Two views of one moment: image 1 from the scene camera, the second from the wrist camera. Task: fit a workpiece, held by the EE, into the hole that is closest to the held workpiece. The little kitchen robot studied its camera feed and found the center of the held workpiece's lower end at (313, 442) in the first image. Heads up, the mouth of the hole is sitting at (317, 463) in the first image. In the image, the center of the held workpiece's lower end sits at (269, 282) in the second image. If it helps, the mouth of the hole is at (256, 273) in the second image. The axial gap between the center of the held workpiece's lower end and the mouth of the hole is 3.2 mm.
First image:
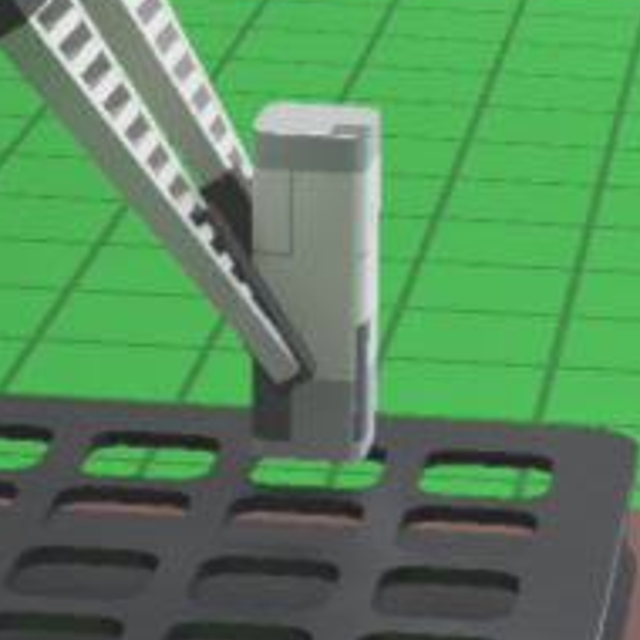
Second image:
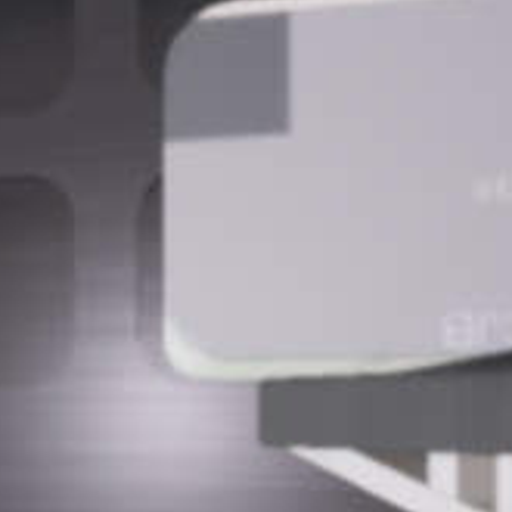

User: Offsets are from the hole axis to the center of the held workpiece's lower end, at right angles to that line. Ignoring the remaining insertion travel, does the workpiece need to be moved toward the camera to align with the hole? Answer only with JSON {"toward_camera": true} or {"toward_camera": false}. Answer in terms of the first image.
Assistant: {"toward_camera": true}
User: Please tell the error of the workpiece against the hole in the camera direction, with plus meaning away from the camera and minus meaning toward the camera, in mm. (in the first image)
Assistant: +1.3 mm
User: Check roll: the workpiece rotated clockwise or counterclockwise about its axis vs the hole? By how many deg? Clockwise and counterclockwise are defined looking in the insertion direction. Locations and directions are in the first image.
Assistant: 0 degrees
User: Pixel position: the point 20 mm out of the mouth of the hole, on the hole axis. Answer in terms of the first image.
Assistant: (318, 347)
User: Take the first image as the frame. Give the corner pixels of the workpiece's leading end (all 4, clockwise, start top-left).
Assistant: (265, 421), (377, 427), (361, 464), (247, 458)
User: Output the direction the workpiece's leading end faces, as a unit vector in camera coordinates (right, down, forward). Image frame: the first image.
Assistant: [-0.05, 0.95, 0.30]
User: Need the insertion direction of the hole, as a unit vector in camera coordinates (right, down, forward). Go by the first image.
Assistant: [-0.06, 0.95, 0.30]
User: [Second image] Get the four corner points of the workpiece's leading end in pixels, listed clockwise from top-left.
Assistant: (163, 187), (380, 175), (380, 381), (163, 383)
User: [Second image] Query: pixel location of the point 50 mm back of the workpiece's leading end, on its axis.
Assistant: (343, 188)
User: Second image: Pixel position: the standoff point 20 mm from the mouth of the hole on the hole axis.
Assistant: (274, 246)
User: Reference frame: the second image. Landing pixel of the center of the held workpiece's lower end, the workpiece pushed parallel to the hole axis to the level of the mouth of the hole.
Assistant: (266, 285)
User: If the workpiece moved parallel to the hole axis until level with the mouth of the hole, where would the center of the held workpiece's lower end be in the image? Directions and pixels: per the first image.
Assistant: (312, 460)
